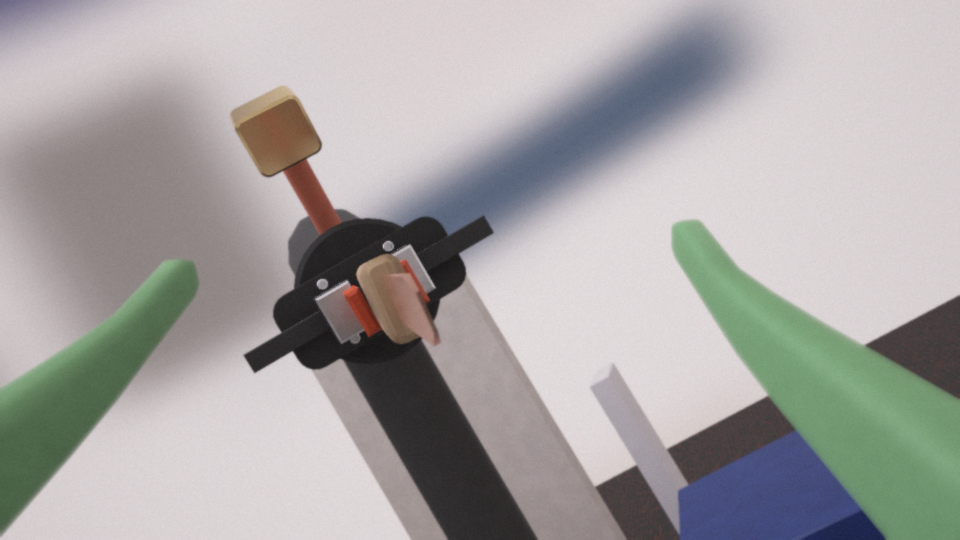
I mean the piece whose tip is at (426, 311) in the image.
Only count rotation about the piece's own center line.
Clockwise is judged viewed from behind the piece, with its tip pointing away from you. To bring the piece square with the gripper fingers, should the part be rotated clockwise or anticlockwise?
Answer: Clockwise

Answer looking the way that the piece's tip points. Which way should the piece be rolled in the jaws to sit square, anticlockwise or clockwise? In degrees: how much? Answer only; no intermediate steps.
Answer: 6° clockwise
